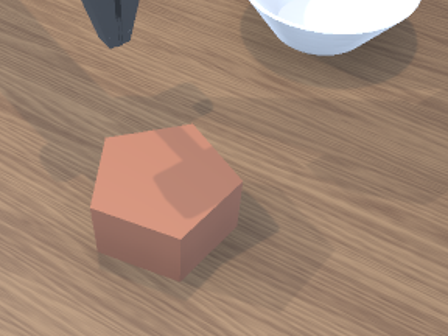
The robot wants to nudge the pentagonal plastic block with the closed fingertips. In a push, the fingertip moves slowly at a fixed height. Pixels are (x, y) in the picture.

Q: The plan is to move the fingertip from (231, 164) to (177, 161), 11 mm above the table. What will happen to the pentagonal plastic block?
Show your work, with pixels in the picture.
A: In the picture, it goes mostly left.
The center of mass is at (162, 199). Projected to the push's height, it's at (163, 209).
The push's line passes above the center of mass.
Pushing left, above the center of mass, turns it counterclockwise.
Answer: It slides, and turns counterclockwise by about 30° (seen from above).
